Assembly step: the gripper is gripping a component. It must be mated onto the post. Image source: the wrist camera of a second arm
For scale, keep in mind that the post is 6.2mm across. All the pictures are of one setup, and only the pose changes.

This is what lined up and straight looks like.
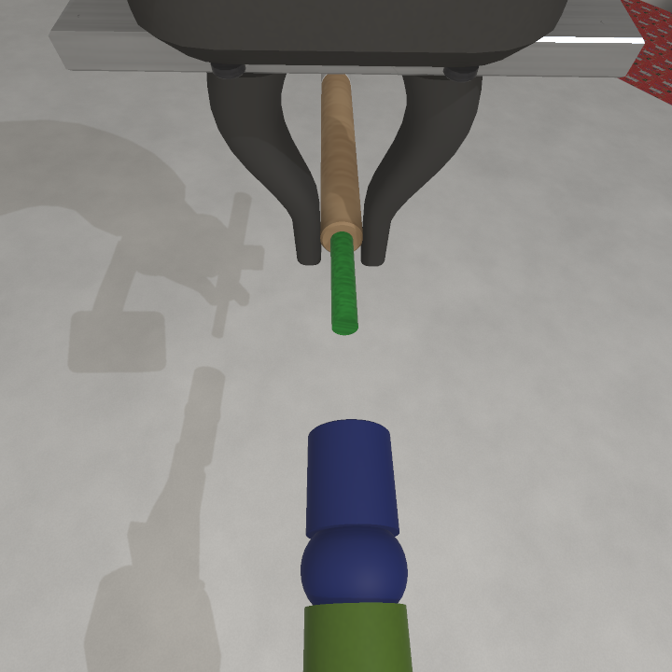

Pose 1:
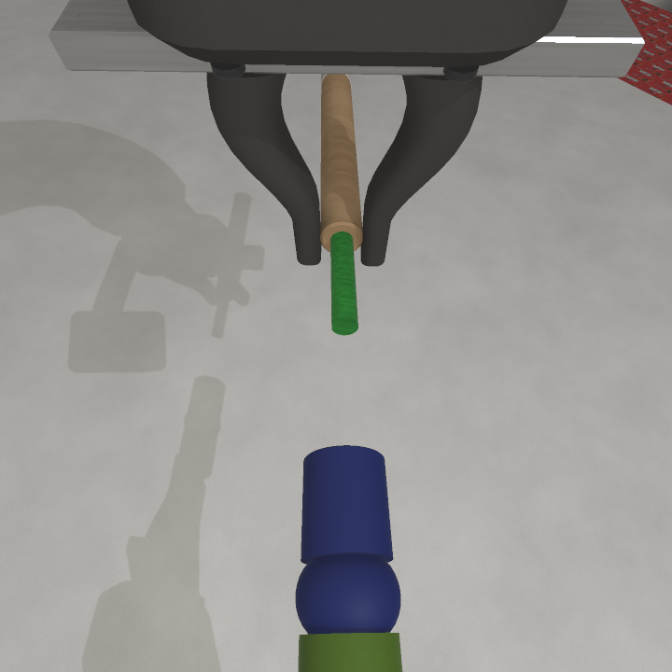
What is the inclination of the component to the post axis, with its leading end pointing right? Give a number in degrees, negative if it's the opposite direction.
0
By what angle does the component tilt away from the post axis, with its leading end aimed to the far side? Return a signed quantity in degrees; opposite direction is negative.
0
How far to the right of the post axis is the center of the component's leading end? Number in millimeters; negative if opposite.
-1.1
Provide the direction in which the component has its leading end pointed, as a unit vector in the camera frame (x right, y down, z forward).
[-0.02, -0.81, 0.59]

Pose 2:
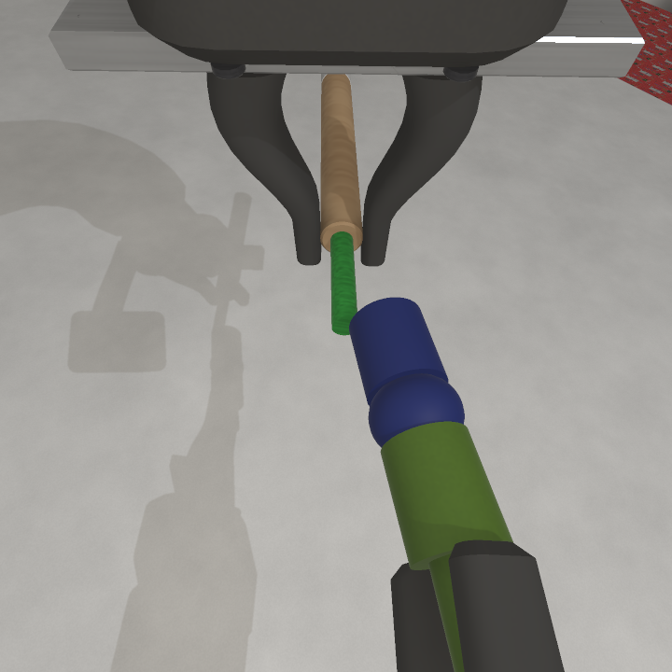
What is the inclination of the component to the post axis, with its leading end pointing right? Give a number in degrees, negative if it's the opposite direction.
-9
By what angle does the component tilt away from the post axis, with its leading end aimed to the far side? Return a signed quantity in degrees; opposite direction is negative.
+1
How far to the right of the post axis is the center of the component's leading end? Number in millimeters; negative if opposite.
+8.9
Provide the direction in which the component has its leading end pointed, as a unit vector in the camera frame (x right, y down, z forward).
[-0.18, -0.78, 0.60]

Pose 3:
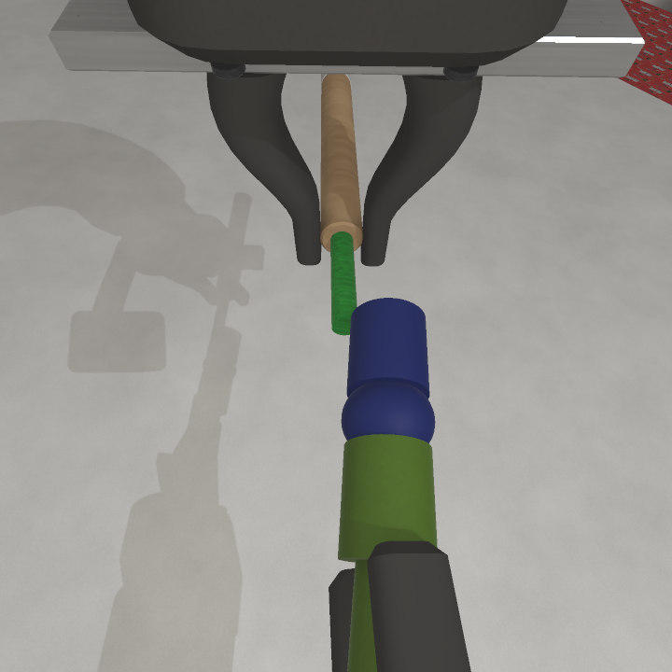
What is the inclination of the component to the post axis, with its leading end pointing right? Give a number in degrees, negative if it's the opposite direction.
+5
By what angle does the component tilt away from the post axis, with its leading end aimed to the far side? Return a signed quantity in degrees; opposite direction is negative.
-4
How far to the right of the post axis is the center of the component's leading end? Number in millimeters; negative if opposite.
+9.6
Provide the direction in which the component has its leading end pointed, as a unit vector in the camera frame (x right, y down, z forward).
[0.06, -0.85, 0.52]

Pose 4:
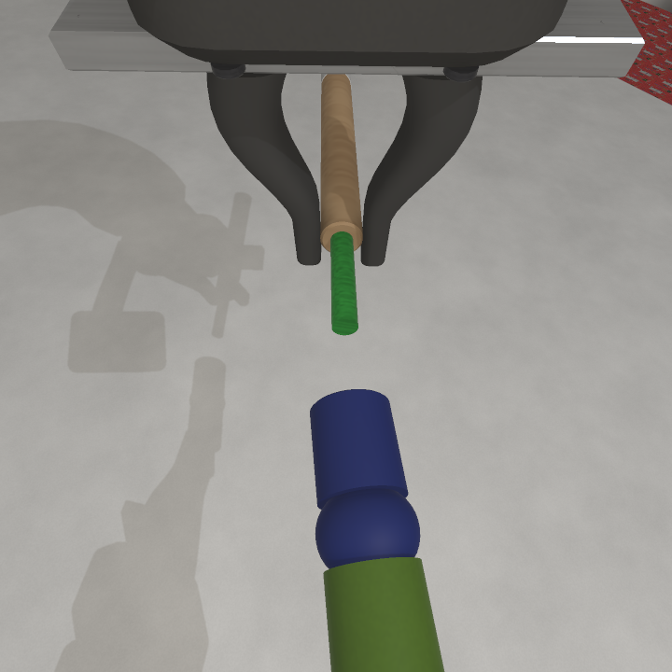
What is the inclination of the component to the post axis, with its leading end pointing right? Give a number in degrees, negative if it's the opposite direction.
-5
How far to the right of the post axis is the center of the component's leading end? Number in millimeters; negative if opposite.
+0.3
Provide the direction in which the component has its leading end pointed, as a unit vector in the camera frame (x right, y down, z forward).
[-0.11, -0.80, 0.59]

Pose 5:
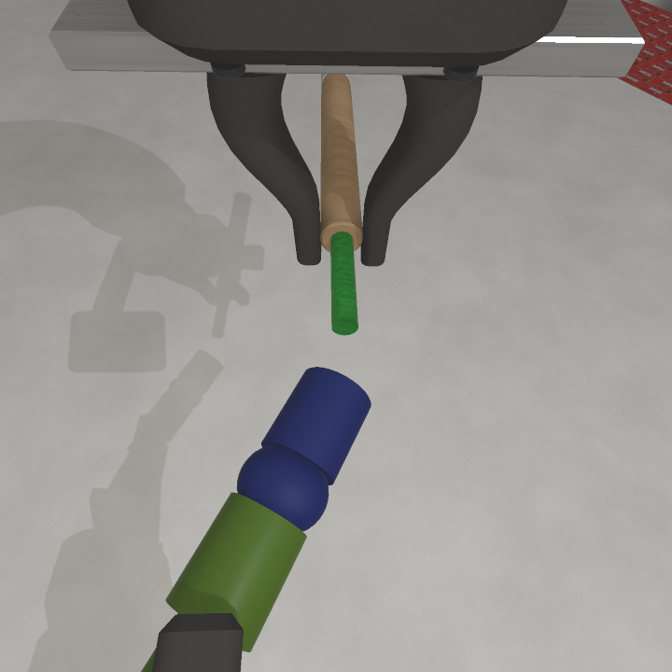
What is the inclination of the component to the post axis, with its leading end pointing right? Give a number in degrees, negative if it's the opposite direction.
+27
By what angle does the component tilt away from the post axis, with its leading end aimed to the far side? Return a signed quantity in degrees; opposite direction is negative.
-1
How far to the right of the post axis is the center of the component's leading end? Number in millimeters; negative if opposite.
-2.0
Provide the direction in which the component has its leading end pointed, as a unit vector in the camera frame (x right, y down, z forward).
[0.45, -0.74, 0.50]

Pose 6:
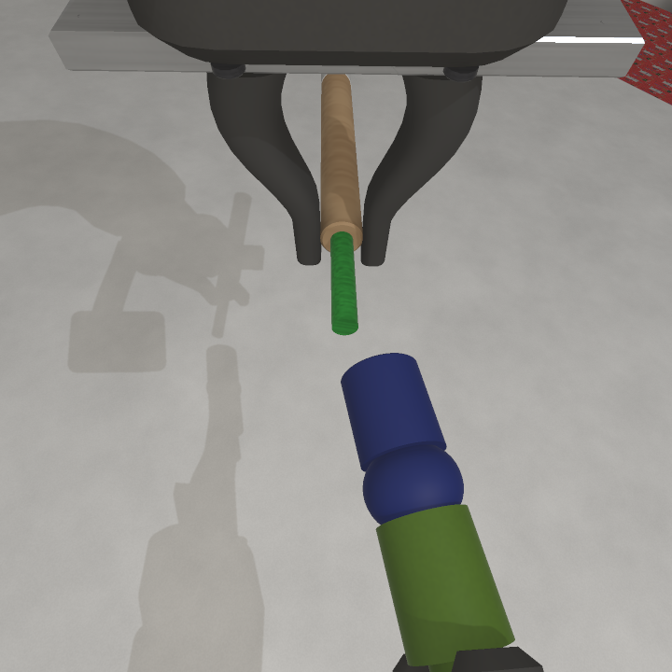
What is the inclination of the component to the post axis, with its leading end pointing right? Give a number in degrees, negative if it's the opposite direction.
-10
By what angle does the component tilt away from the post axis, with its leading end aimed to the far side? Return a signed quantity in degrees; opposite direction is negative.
-4
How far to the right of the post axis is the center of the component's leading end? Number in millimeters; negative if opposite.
+6.6
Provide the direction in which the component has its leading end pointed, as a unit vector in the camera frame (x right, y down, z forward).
[-0.20, -0.82, 0.54]

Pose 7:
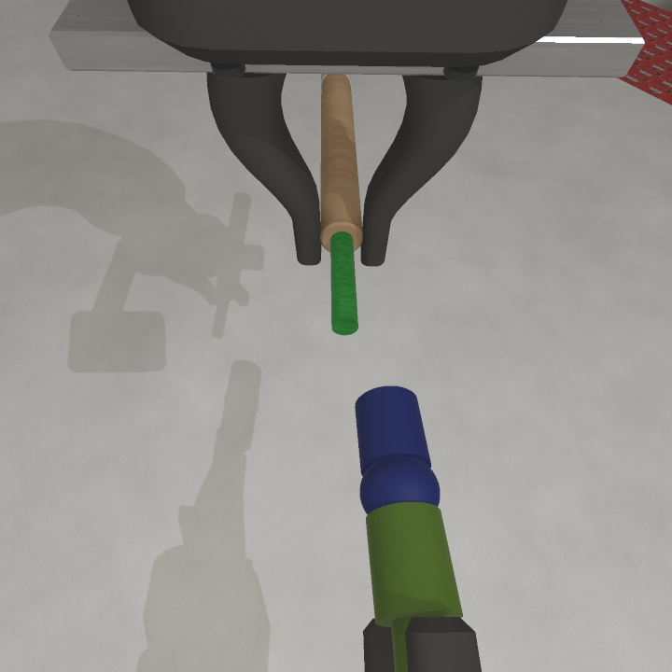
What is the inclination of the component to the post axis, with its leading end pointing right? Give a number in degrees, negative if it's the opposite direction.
-2
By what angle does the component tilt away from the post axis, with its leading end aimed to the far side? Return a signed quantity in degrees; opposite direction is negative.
+6
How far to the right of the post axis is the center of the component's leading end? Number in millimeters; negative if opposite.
+8.6
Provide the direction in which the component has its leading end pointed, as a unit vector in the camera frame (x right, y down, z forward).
[-0.05, -0.74, 0.67]
